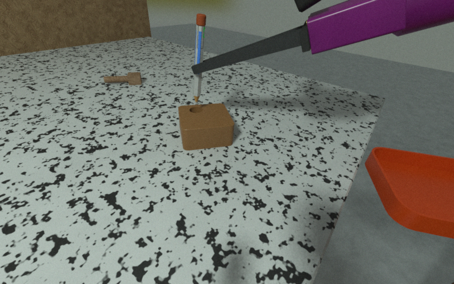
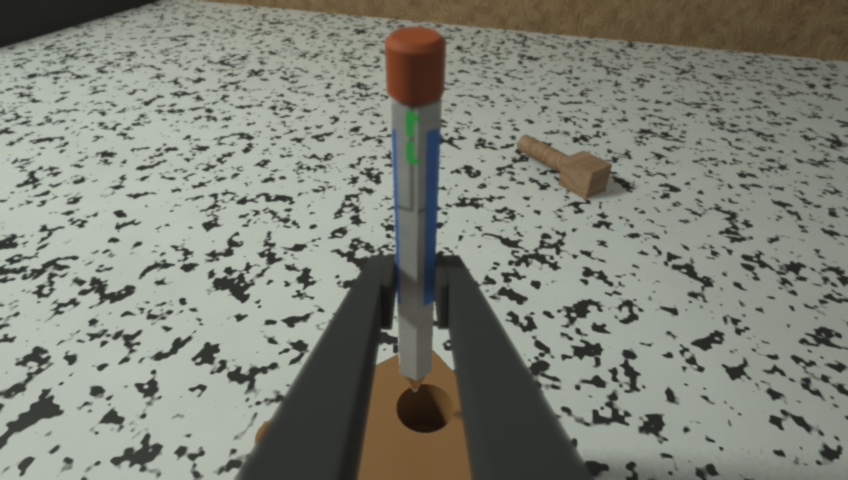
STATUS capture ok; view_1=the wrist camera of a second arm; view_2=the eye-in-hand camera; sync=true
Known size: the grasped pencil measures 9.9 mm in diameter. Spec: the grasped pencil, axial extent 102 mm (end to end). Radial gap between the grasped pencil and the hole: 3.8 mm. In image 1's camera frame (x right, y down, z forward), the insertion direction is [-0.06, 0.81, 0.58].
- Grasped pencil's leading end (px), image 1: (196, 103)
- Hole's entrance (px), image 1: (196, 109)
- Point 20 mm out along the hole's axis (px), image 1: (195, 95)
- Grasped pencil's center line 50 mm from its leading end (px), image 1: (198, 65)
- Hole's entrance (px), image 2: (424, 407)
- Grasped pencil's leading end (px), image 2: (414, 390)
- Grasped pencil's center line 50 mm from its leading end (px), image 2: (415, 267)
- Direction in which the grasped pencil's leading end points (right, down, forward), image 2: [-0.01, 0.75, 0.66]
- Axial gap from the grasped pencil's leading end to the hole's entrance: 11 mm
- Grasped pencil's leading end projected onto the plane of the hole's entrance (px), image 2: (414, 413)
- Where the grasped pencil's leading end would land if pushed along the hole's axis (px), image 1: (196, 111)
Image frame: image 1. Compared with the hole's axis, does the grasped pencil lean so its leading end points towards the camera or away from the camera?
Away
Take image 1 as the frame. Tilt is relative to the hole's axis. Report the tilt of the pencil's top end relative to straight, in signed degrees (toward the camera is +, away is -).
+2.5°
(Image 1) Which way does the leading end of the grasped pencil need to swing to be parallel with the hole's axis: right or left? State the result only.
Right
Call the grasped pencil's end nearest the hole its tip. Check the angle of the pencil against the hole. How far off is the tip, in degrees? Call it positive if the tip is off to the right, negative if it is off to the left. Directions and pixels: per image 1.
-4.4°
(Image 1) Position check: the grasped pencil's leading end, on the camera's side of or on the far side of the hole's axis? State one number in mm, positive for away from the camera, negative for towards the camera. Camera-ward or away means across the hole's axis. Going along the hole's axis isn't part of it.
-4
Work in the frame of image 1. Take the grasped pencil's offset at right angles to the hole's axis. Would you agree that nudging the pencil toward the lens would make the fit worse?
Yes
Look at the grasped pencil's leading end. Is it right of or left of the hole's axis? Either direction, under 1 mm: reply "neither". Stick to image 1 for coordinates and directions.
neither
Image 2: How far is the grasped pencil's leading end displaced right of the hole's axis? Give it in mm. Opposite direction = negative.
-3
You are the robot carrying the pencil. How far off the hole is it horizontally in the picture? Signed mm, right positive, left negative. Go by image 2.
-3 mm
